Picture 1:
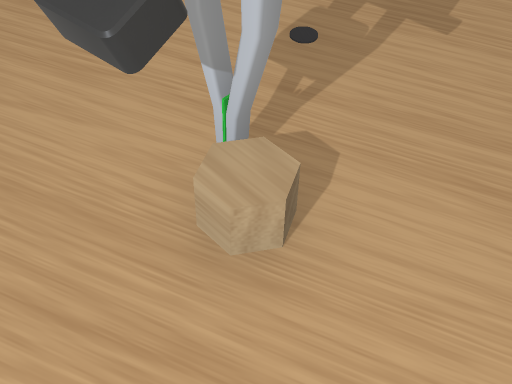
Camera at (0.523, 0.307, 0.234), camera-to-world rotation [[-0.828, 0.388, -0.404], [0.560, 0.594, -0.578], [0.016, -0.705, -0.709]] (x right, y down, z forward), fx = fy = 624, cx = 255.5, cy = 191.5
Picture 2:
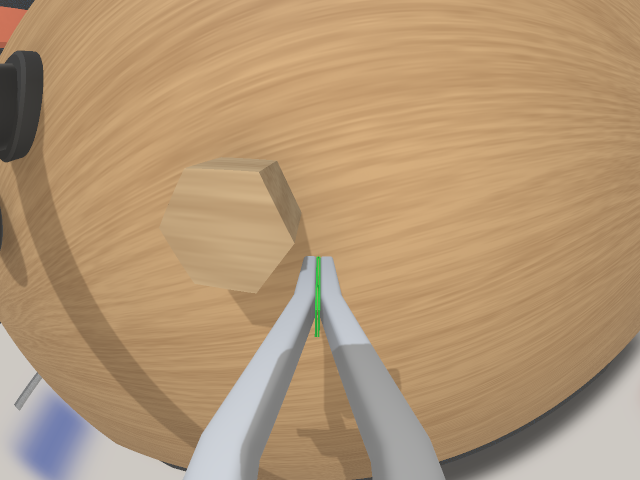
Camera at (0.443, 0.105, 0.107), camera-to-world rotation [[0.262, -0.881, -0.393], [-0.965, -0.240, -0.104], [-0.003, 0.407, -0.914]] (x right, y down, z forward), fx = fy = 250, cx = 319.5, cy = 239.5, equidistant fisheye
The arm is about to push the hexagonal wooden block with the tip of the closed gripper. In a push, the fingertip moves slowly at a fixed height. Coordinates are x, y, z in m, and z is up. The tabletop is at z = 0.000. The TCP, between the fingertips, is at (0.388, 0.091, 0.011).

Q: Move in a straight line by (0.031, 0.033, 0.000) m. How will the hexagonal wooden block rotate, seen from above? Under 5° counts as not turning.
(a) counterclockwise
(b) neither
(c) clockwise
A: a

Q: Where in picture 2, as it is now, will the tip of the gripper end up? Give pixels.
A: (258, 182)

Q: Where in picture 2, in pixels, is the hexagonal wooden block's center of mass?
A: (234, 218)
